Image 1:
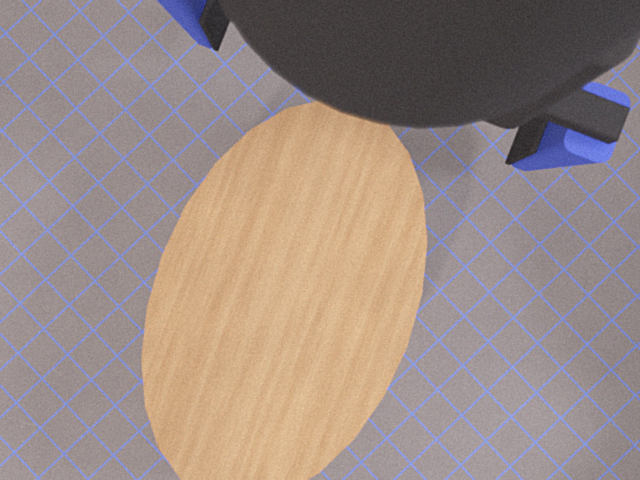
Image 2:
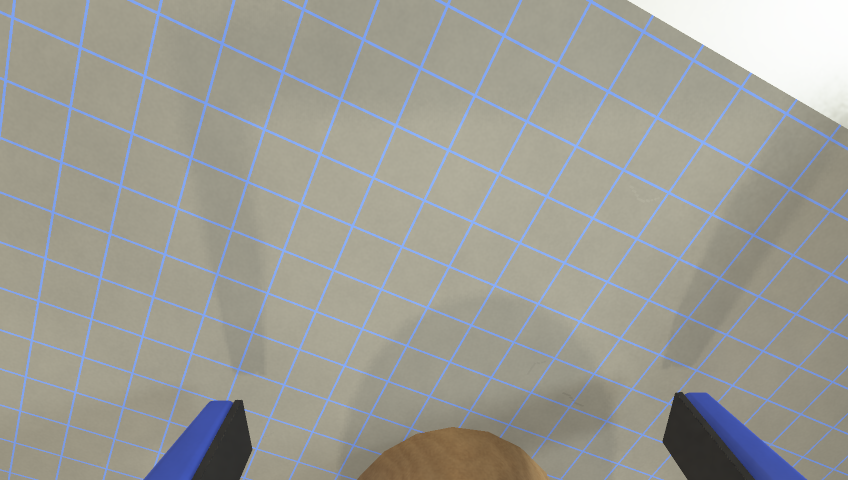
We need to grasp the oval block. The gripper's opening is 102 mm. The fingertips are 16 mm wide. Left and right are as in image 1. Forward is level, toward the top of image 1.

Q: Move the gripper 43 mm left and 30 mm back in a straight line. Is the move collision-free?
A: No.
